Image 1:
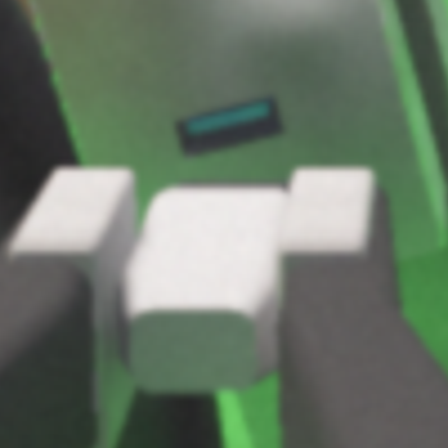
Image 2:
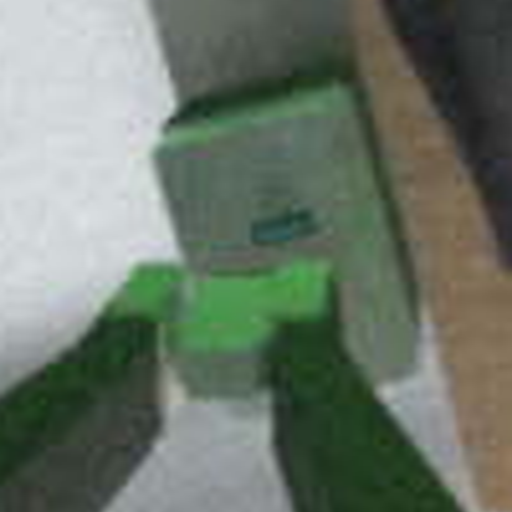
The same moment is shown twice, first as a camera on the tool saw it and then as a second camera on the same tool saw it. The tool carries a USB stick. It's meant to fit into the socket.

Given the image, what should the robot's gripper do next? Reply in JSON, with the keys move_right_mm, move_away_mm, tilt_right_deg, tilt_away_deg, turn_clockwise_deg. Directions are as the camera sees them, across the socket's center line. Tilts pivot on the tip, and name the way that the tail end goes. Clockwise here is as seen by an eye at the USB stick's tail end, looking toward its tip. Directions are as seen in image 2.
{"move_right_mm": 3.7, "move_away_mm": -2.1, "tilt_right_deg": 0, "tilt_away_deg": 0, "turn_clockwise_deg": -15}
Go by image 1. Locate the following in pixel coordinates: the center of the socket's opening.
(229, 127)
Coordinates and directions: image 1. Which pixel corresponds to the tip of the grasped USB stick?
(239, 201)
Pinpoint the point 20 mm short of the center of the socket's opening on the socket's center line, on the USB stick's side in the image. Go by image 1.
(210, 179)
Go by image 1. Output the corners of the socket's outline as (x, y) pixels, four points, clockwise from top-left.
(172, 121), (274, 95), (285, 134), (184, 159)
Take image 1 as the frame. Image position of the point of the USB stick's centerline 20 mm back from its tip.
(218, 267)
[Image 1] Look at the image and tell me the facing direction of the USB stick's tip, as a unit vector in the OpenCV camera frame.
[0.00, -0.28, 0.96]
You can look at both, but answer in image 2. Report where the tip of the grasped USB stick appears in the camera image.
(246, 283)
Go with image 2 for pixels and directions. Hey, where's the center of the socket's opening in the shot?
(283, 227)
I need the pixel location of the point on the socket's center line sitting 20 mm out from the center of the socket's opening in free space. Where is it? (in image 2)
(275, 258)
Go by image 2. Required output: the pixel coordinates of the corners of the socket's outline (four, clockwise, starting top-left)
(248, 223), (311, 207), (318, 231), (255, 247)
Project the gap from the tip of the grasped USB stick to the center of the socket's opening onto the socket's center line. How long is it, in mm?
30.8 mm
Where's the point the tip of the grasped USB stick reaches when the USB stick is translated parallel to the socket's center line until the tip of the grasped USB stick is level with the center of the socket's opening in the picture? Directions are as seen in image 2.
(262, 232)
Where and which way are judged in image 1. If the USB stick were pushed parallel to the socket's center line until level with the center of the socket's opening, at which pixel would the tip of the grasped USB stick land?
(264, 119)
